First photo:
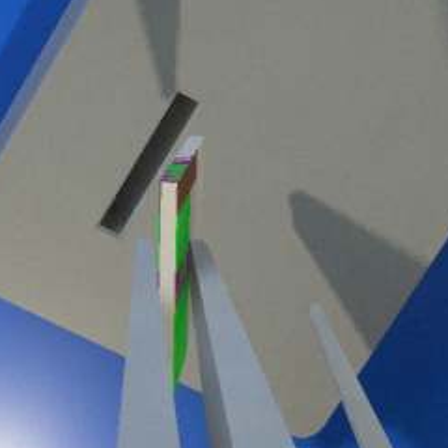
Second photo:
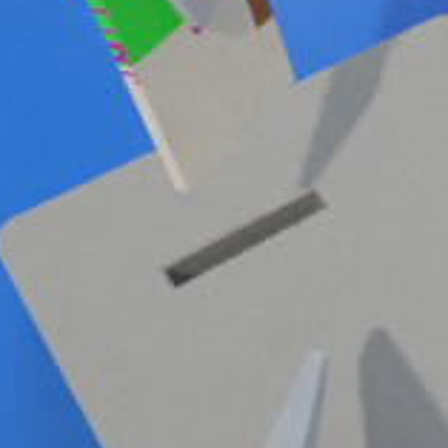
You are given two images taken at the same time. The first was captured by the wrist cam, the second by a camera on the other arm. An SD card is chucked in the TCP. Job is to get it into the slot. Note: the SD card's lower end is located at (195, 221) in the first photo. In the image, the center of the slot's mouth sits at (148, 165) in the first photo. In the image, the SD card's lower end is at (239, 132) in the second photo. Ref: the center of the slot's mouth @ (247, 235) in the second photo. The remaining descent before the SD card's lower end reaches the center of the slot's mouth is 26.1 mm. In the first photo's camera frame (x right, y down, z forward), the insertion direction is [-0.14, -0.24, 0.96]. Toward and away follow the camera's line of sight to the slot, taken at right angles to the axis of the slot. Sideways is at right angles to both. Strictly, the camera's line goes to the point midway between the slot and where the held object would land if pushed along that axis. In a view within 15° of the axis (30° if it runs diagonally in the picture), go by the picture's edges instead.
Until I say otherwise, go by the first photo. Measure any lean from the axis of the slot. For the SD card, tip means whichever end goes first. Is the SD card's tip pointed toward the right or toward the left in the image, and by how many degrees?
Toward the right, 11°
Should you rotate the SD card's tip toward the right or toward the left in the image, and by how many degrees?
Toward the left, 11°
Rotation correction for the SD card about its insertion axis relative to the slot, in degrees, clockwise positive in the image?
+30
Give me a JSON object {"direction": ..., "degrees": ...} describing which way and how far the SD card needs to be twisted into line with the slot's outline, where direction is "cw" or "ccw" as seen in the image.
{"direction": "cw", "degrees": 30}
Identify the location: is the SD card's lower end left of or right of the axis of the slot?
Right
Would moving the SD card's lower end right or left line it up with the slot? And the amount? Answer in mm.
2.4 mm left
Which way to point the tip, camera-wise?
Toward the camera.
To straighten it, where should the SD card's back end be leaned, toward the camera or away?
It should be leaned away from the camera.
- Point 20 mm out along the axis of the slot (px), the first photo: (169, 209)
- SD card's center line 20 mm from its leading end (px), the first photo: (179, 259)
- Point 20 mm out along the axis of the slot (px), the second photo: (227, 156)
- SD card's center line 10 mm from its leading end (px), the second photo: (214, 69)
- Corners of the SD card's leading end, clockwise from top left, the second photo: (283, 79), (295, 81), (190, 193), (176, 190)
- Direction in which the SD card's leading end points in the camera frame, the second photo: [0.16, 0.75, 0.65]
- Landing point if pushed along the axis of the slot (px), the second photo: (263, 238)
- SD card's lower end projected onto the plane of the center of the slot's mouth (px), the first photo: (163, 162)
